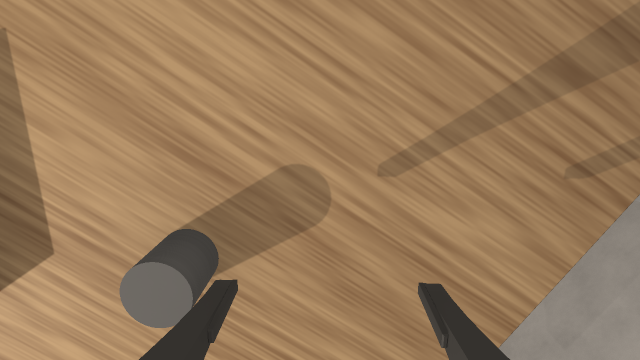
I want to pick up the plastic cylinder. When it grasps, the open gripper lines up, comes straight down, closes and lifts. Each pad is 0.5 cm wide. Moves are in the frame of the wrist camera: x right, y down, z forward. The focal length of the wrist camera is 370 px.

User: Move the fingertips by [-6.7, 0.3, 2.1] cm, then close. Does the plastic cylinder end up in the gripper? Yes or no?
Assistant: Yes

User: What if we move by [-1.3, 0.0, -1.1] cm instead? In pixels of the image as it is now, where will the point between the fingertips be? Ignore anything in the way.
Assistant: [290, 294]

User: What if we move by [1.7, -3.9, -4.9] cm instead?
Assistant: [400, 182]

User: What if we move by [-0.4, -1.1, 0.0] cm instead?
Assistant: [317, 257]
